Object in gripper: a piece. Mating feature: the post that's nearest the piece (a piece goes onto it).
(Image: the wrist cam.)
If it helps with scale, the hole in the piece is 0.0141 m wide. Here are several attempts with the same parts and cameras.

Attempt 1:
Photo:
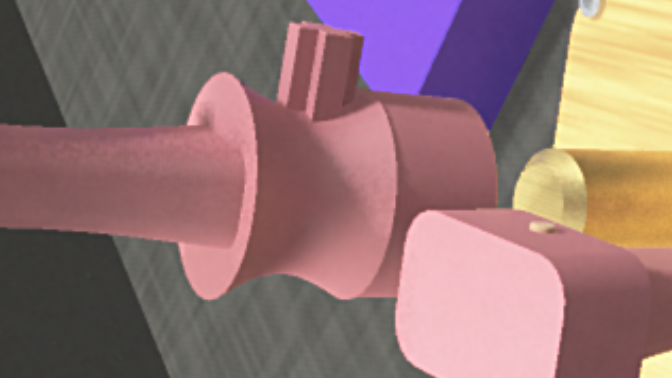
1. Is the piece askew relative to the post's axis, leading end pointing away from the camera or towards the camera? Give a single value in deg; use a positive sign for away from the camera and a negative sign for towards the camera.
-8

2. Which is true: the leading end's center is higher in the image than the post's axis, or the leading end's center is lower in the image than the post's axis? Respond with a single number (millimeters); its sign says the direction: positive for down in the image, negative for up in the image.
-0.7
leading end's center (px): [449, 197]

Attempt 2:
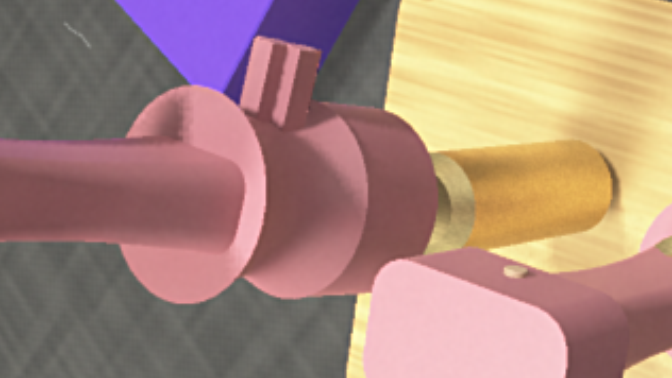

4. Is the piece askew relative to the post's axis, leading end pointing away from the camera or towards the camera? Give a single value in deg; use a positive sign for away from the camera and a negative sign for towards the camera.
1

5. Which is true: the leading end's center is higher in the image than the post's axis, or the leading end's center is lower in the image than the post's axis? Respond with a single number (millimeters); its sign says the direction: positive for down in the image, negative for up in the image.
-1.7
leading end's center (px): [367, 200]

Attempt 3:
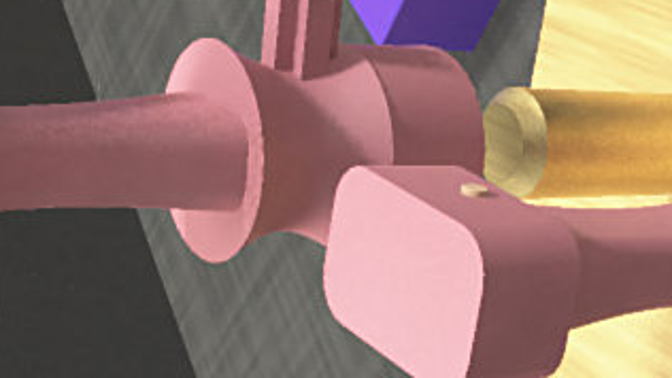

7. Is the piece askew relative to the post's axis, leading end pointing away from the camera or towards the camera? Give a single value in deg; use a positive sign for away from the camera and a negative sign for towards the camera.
-1

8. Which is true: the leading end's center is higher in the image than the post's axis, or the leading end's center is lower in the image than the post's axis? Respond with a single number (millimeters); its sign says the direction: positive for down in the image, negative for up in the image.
0.1
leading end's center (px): [430, 143]

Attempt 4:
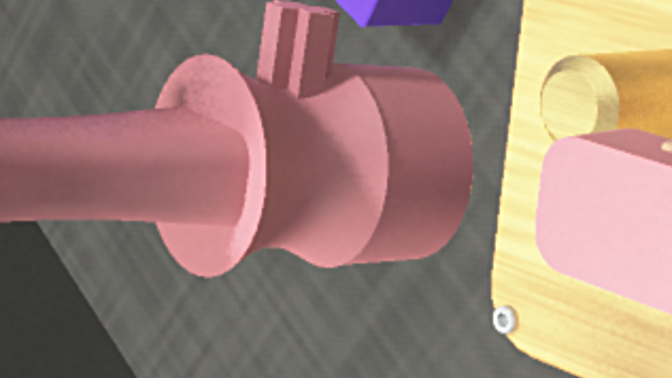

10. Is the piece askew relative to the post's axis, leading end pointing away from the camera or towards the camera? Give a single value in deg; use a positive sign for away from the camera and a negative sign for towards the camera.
-6

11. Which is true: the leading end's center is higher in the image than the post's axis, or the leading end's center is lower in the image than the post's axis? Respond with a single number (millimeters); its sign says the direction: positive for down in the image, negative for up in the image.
4.3
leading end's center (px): [413, 163]

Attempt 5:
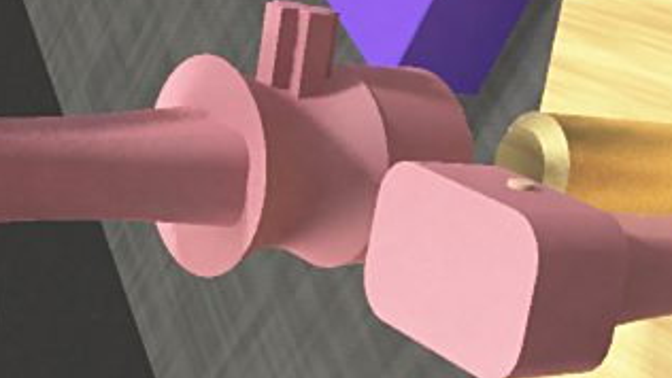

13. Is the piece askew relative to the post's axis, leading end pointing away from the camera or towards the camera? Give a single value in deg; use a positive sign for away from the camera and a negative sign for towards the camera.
3

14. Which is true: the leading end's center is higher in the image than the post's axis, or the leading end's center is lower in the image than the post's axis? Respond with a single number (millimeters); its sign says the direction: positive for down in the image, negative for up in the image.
0.2
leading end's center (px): [413, 163]

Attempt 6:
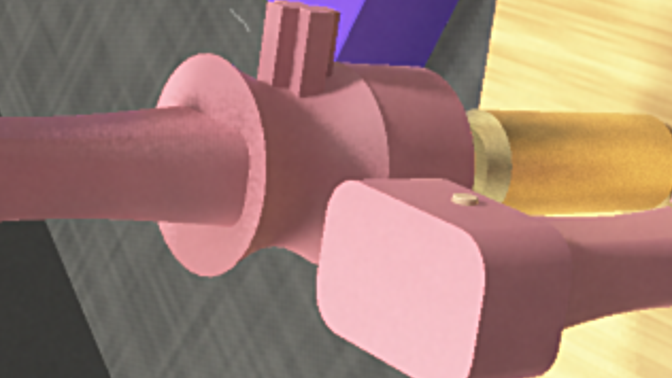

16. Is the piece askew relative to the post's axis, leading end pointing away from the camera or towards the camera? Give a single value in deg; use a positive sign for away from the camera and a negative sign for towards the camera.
0

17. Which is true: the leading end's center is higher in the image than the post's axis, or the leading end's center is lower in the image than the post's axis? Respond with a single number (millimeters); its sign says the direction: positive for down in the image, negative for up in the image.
-0.3
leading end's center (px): [415, 162]

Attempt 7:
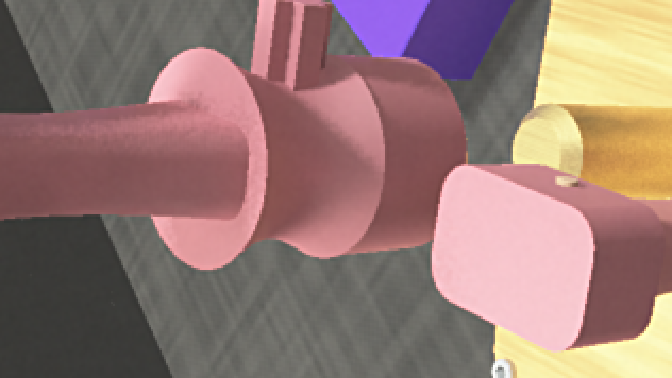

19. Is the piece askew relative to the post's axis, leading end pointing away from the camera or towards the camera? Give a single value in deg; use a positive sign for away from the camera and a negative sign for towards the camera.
2

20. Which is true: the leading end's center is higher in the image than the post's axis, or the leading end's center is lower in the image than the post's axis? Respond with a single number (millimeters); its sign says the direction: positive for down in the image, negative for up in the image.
-0.2
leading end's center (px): [405, 152]

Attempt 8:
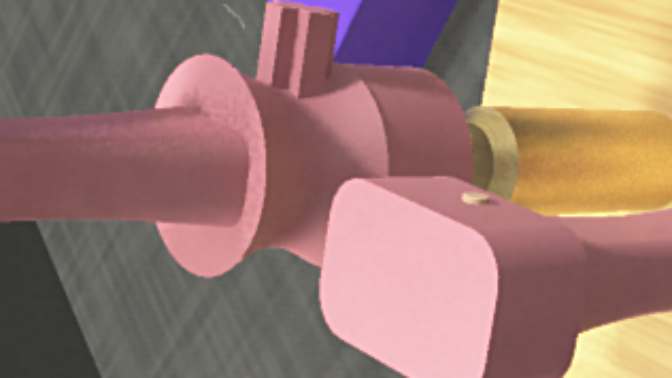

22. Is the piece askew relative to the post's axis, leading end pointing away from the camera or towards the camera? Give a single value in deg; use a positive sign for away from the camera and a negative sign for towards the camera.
0

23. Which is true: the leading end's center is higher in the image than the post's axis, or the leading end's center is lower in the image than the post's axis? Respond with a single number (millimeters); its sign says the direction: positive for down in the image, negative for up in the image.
0.0
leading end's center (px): [413, 163]
